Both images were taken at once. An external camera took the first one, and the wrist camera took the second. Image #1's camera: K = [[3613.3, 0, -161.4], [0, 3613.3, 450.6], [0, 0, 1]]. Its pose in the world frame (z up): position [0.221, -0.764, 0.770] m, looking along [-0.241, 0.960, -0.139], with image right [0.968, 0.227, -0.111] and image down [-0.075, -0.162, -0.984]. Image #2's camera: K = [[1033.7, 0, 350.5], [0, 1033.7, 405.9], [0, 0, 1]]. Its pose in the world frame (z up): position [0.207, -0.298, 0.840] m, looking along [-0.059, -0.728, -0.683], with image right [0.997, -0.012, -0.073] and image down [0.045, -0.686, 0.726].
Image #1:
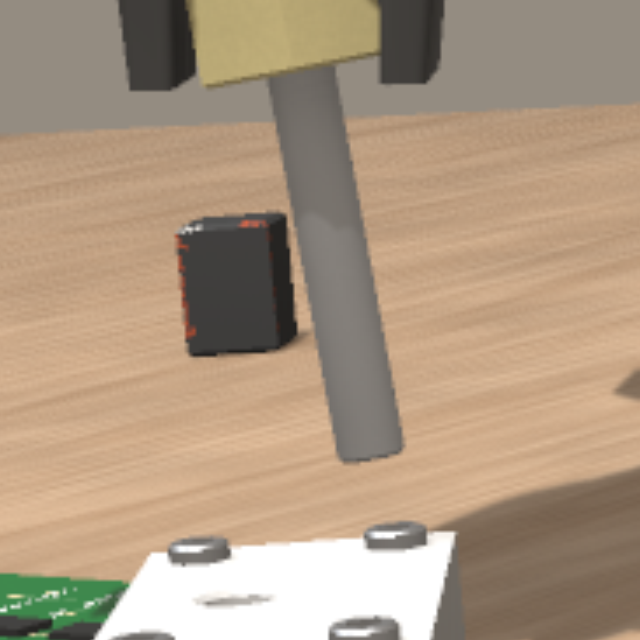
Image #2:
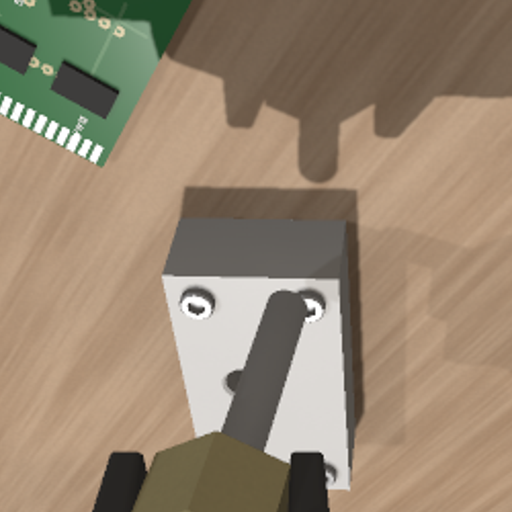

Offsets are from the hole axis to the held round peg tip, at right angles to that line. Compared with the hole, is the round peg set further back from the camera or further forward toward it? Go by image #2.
Further forward

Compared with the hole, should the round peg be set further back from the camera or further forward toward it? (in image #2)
Further back

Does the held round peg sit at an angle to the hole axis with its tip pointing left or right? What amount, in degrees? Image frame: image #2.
Right, 6°

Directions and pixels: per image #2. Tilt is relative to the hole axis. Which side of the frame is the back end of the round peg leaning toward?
Left

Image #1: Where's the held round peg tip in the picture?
(372, 457)

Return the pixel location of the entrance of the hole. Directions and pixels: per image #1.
(238, 597)

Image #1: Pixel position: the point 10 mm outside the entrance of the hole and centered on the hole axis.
(227, 490)

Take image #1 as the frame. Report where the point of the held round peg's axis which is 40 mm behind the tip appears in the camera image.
(297, 57)

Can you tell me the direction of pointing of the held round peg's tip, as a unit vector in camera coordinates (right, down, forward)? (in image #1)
[0.19, 0.98, 0.08]

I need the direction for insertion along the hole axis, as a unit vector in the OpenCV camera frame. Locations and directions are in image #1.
[0.11, 0.98, 0.14]

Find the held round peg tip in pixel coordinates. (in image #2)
(288, 304)

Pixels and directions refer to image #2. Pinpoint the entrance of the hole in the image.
(244, 385)

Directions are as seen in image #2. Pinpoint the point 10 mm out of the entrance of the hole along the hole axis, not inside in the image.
(236, 424)

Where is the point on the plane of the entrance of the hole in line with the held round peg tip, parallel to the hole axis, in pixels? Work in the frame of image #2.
(293, 273)

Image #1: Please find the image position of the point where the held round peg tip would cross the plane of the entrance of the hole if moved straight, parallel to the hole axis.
(379, 534)
